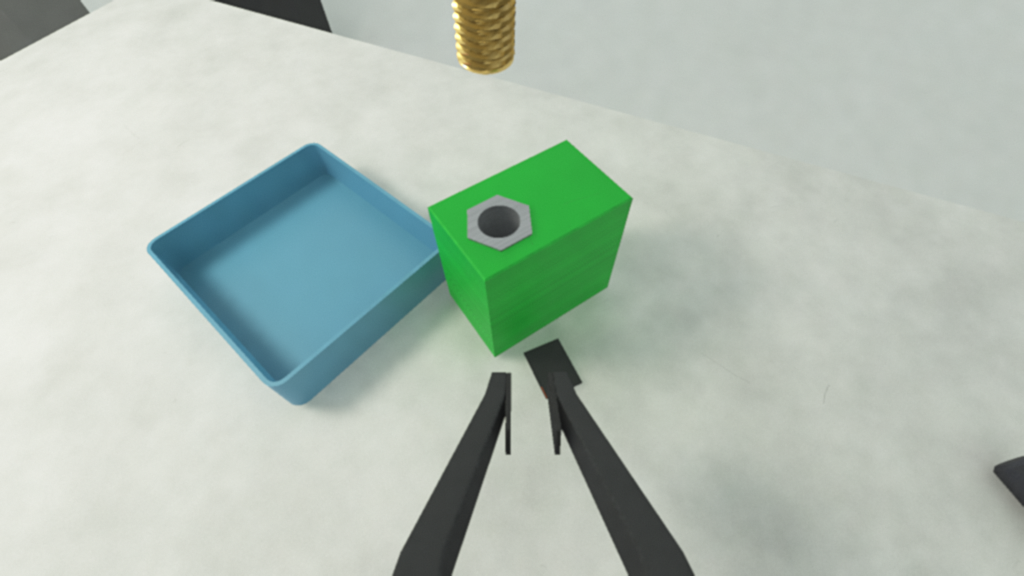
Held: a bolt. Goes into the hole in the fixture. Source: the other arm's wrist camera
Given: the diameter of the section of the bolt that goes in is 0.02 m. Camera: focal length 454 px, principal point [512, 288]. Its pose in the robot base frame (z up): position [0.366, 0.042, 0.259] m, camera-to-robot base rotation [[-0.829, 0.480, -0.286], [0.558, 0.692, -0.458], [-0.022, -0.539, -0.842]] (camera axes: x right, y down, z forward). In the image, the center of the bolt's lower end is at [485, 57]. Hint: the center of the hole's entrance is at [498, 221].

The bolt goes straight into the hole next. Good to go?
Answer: No. Swing the bolt's top 2 deg left and 3 deg farther from the camera, pivoting on its tip. Move the bolt 1 mm right and 1 mm farther from the camera. Then push it straight in.
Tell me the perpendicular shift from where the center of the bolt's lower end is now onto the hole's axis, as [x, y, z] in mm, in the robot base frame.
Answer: [-0.9, -0.5, 0.0]
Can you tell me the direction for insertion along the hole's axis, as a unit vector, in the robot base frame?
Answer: [0.00, 0.00, -1.00]
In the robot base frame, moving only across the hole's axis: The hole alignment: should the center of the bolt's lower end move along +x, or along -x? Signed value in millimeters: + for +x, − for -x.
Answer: -1
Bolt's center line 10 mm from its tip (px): [485, 28]
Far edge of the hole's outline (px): [497, 205]
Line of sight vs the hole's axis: 41 deg
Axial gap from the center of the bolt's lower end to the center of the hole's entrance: 85 mm
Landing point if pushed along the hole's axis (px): [497, 222]
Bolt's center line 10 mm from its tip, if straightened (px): [483, 27]
